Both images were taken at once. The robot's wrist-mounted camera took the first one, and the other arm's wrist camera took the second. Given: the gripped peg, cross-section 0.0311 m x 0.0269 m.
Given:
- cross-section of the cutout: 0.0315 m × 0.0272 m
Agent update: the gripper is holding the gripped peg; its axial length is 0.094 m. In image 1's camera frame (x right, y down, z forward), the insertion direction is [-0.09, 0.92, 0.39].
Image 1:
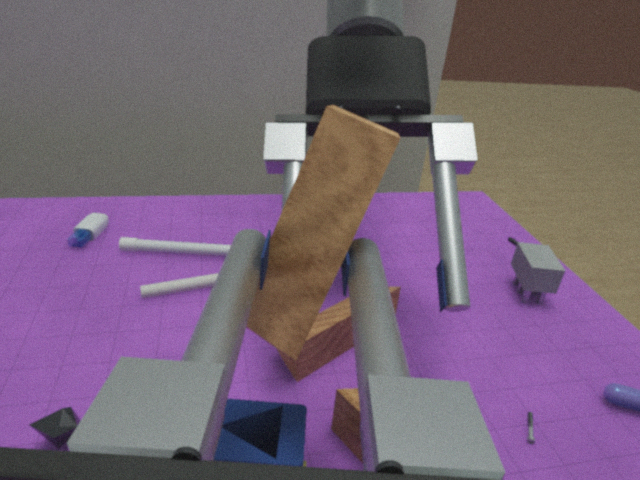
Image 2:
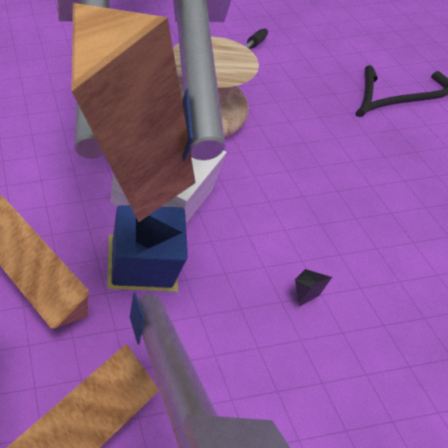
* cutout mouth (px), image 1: (259, 428)
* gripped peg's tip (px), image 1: (275, 336)
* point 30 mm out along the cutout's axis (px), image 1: (262, 373)
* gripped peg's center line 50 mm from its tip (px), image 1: (324, 228)
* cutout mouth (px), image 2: (151, 231)
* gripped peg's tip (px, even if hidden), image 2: (156, 190)
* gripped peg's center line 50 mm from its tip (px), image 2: (134, 128)
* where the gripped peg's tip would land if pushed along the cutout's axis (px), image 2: (143, 238)
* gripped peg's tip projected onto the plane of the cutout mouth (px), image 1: (270, 421)
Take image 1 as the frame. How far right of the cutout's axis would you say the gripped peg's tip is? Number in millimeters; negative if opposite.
4.8
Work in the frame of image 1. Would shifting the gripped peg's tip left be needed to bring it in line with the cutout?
yes
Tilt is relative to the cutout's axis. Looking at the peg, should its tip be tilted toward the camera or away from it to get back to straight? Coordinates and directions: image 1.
away
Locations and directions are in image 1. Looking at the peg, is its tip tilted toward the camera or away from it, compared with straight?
toward
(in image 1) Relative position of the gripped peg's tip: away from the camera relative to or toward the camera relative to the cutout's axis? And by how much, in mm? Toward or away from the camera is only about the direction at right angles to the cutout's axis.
away, 4.7 mm
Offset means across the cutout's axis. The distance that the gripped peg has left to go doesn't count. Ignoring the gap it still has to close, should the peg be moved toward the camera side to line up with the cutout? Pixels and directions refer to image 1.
Yes
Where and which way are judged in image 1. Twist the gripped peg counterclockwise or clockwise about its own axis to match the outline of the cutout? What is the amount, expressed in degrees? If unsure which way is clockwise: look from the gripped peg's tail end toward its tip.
clockwise, 1°
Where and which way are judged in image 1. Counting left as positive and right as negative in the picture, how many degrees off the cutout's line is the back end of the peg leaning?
-19°
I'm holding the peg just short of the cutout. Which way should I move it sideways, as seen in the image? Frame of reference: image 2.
Right.
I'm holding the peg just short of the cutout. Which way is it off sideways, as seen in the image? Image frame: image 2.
Left.
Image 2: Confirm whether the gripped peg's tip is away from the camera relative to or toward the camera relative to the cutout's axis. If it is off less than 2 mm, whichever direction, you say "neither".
toward
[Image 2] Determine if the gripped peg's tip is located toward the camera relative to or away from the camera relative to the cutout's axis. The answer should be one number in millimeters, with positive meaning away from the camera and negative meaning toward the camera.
-6.0
